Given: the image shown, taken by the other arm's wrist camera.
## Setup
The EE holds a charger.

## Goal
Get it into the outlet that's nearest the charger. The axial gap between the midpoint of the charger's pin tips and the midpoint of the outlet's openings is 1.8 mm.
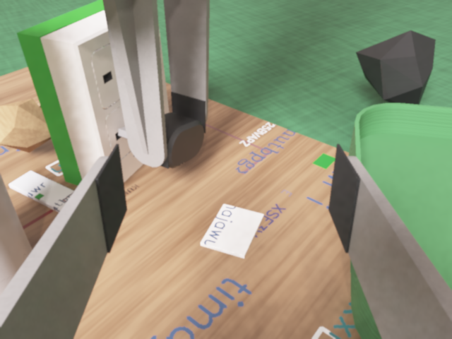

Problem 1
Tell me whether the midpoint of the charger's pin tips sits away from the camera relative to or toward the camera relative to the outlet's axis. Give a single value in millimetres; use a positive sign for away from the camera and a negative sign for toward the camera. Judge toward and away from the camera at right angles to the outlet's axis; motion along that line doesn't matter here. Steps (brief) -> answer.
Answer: Leading end at (133, 126), outlet at (130, 125)
Gap along the axis ≈ 1.8 mm
Pushed straight in, it lands at (131, 126)
Its miss has a component of 0.2 px away from the camera
Scale that way ≈ 0.98 px/mm
Offset = 0.2 / 0.98 = 0.2 mm
Answer: 0.2

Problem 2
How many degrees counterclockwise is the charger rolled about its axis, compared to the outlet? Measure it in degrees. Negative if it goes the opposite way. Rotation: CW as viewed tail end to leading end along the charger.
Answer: -17

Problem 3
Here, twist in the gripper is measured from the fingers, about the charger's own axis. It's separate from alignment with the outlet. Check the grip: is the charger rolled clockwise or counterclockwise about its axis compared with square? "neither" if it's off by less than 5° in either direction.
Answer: clockwise

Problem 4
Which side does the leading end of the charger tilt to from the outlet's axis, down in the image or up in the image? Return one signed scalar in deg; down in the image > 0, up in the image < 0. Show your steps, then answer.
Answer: Leading end at (133, 126)
30 mm back along its center line: (175, 140)
If it were straight, that would be at (176, 137)
The difference has a component of 3.2 px down in the image
At about 1.76 px/mm, that's 3.2 / 1.76 = 1.8 mm
Its tail end leans asin(1.8 / 30) = 3° that way, so its leading end points up in the image
Answer: -3

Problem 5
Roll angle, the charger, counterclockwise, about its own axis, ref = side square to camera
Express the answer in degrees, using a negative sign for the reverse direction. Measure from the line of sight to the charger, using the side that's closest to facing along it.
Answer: 23
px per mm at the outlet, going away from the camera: 1.0
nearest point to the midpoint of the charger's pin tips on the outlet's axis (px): (133, 126)
